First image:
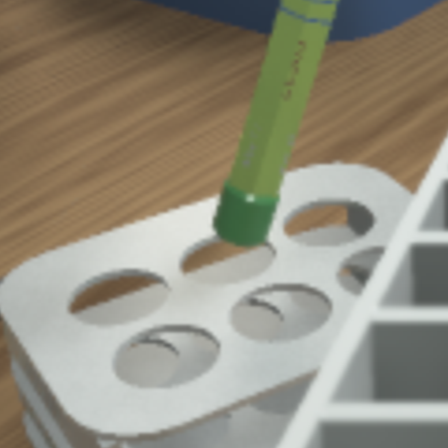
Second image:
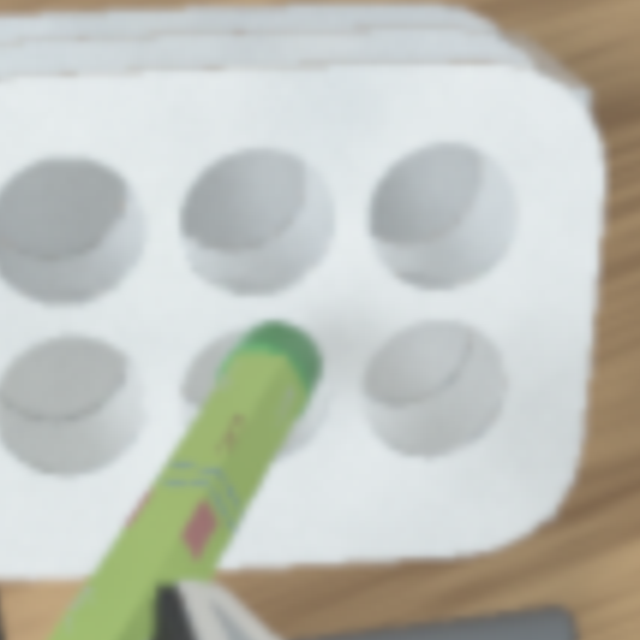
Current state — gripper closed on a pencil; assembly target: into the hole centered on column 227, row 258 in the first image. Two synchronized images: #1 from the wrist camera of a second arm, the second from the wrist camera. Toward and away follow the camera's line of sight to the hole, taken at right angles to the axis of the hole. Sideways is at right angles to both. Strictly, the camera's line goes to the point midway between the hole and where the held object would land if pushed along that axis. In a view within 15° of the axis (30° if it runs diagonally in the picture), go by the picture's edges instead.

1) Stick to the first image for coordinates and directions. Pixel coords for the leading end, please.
[238, 236]
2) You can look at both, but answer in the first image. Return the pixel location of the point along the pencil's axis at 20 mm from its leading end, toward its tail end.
[268, 135]
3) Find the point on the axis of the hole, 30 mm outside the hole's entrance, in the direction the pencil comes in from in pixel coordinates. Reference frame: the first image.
[209, 114]
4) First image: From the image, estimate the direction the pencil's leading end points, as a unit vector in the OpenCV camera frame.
[-0.31, 0.90, 0.31]
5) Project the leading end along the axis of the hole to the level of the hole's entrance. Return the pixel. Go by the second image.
[263, 329]
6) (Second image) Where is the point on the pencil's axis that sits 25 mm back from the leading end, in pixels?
[231, 441]
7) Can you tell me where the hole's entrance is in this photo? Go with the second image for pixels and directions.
[255, 397]
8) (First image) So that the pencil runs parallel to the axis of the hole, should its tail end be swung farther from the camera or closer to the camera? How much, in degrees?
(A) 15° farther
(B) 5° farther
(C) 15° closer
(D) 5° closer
D
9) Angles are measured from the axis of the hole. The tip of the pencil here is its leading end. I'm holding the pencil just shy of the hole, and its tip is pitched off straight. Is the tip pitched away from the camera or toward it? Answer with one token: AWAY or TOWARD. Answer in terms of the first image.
TOWARD
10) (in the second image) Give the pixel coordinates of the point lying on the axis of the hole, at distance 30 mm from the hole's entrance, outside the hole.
[306, 515]
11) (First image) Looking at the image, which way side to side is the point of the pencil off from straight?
Left
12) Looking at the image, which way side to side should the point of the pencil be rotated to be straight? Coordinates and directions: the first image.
Right
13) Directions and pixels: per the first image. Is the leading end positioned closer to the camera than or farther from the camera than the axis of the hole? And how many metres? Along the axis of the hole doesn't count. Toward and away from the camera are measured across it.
0.008 m closer
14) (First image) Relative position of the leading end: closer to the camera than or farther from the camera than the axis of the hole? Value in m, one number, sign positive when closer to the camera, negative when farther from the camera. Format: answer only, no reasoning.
0.008
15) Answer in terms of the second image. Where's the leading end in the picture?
[279, 361]
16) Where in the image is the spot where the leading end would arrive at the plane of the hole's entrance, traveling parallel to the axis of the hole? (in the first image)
[243, 280]
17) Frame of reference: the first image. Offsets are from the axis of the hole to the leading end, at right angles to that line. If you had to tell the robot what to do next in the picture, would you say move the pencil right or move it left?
I'd say move it left.
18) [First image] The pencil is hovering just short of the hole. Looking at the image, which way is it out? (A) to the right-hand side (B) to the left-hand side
A
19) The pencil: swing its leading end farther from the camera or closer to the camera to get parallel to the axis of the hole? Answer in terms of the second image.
Closer
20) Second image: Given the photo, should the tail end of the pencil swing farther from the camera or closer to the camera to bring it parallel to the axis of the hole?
Farther
